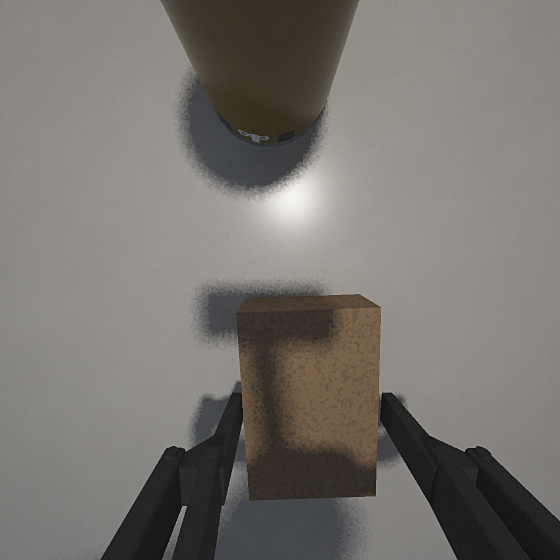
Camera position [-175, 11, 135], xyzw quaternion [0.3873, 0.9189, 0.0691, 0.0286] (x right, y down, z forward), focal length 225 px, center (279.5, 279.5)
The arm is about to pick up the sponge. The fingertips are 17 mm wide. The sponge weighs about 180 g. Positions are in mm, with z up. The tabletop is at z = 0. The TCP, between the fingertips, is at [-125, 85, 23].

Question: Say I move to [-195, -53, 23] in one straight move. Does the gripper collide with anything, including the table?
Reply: Yes
